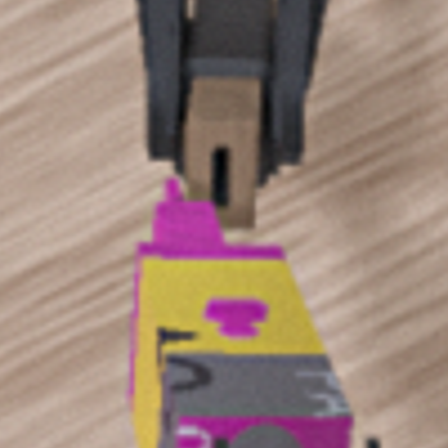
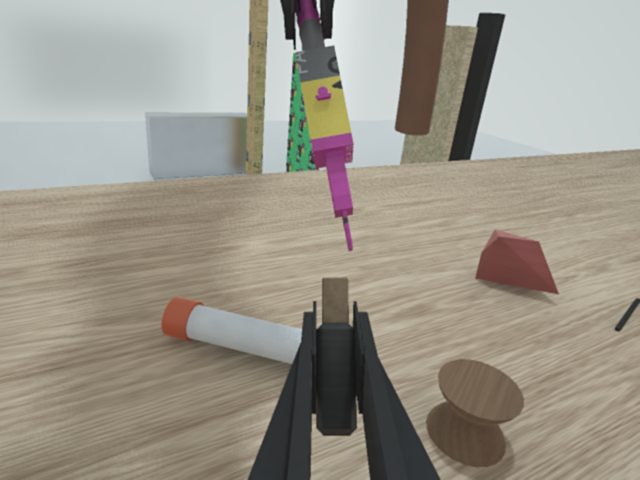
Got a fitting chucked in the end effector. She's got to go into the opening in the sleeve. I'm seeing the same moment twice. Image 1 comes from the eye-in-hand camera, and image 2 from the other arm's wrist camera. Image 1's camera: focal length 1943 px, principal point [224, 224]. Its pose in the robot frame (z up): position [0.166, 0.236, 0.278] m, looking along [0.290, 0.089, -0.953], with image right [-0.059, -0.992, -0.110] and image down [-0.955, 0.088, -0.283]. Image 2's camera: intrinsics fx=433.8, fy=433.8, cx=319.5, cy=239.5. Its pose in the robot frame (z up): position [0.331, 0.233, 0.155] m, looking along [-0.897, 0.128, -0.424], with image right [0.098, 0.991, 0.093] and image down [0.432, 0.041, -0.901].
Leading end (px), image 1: [168, 204]
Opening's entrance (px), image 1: [221, 177]
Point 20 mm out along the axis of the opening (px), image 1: [212, 267]
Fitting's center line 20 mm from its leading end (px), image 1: [192, 284]
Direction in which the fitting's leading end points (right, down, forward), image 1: [-0.13, -0.35, 0.93]
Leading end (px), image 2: [350, 249]
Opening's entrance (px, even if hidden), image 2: [334, 281]
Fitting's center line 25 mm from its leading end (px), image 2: [335, 167]
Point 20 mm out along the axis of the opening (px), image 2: [333, 213]
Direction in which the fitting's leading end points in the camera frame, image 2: [0.17, 0.97, -0.20]
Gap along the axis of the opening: 8.9 mm
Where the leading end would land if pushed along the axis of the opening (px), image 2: [351, 280]
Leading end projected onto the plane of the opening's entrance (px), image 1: [174, 167]
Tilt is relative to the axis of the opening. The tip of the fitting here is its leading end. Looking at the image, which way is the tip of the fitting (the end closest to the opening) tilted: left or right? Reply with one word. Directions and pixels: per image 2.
right
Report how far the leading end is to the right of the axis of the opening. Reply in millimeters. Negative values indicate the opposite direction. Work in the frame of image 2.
+4.7
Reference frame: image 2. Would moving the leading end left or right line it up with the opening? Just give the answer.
Left
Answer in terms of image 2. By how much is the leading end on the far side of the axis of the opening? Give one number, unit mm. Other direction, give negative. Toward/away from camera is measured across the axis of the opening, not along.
-0.7
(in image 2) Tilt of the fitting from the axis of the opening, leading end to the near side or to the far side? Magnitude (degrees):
5° to the far side
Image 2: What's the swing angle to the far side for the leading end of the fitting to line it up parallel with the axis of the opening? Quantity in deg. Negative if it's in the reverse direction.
-5
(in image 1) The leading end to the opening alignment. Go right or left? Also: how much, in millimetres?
4.7 mm right
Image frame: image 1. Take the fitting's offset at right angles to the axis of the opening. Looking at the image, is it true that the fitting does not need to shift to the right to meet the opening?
No
